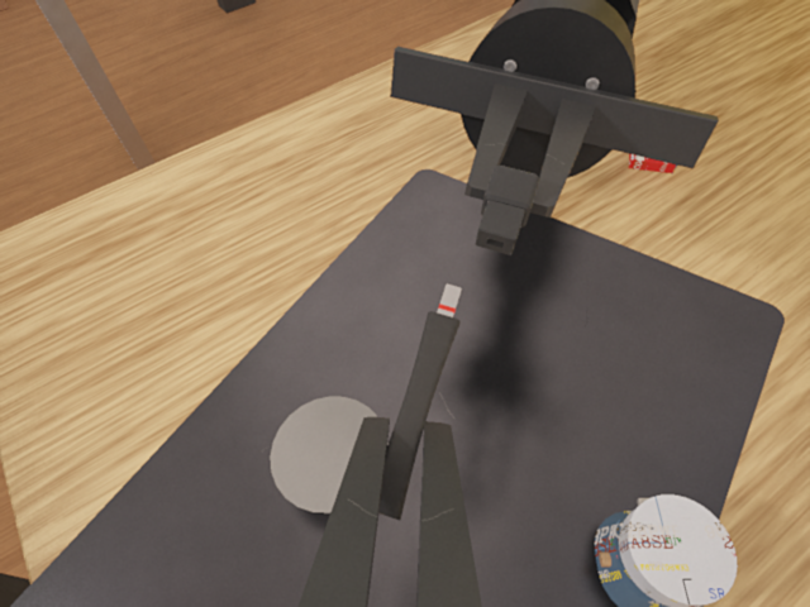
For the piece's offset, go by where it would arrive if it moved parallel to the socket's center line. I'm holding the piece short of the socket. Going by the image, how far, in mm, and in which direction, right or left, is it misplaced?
7.2 mm, left

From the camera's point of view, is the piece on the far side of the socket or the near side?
The near side

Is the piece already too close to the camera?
Yes

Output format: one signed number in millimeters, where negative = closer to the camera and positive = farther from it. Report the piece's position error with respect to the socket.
-1.7
